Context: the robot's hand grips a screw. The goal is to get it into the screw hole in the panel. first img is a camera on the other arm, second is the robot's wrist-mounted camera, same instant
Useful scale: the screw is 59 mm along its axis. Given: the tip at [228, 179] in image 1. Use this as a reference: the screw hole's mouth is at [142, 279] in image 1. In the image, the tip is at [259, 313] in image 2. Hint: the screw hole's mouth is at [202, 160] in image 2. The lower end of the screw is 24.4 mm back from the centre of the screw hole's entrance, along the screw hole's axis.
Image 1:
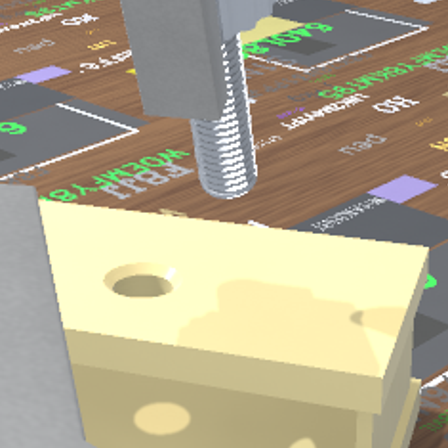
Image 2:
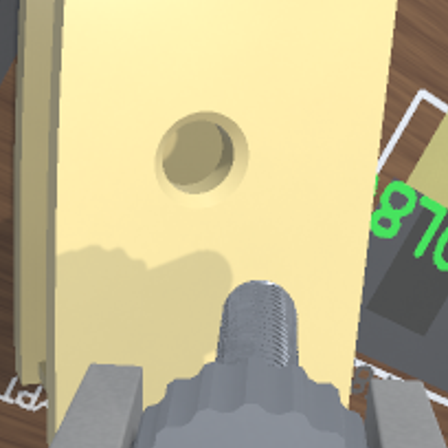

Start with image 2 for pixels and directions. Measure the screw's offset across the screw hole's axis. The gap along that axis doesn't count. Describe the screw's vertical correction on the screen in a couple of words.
Move it up

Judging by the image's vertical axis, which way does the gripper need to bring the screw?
Up

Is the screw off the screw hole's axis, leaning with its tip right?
Yes

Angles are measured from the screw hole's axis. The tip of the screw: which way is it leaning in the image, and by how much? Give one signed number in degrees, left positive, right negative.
-23°
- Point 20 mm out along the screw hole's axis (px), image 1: [141, 193]
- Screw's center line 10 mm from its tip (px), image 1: [223, 144]
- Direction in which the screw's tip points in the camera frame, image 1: [0.18, 0.72, 0.67]
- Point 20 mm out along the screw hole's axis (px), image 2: [244, 193]
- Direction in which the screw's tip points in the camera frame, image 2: [-0.06, -0.40, 0.91]
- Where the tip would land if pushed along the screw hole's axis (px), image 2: [207, 261]
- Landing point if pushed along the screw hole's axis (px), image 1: [228, 286]

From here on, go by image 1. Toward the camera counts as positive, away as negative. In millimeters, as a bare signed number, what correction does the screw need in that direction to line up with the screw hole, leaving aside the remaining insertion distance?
-3.4

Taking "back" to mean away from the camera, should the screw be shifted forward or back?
back
